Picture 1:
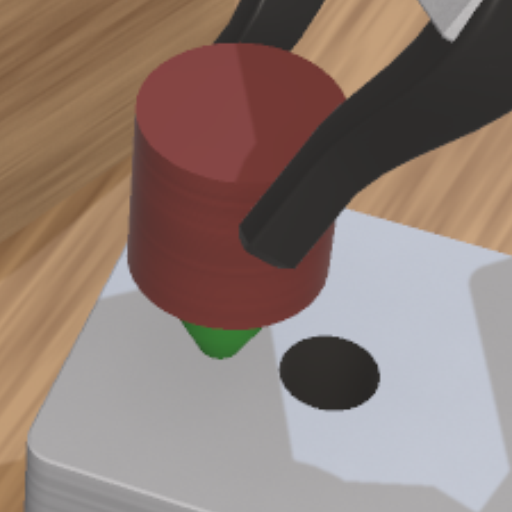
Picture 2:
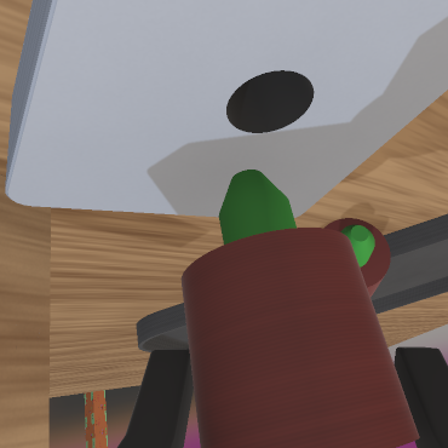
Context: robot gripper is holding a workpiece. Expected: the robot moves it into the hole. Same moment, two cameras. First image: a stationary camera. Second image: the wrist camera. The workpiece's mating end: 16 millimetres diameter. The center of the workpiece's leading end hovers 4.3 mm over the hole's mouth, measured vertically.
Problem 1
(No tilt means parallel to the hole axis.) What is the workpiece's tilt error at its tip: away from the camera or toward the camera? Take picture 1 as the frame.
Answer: The tip is off by 2° toward the camera.

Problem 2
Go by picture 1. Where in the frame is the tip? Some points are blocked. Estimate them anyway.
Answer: (219, 344)

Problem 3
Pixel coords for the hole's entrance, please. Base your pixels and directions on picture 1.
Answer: (329, 372)

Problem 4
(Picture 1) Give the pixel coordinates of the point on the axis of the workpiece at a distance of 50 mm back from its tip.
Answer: (239, 136)

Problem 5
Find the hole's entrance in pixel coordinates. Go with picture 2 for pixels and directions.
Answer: (270, 104)

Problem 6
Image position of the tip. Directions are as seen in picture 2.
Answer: (247, 178)

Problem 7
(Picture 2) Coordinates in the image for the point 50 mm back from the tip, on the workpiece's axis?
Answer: (303, 423)

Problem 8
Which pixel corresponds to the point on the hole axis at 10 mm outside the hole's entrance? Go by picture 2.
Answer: (284, 143)

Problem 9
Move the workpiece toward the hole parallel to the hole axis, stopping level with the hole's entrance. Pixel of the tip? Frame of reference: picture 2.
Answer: (242, 163)

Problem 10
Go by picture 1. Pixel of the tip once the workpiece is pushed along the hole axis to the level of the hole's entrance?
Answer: (217, 359)
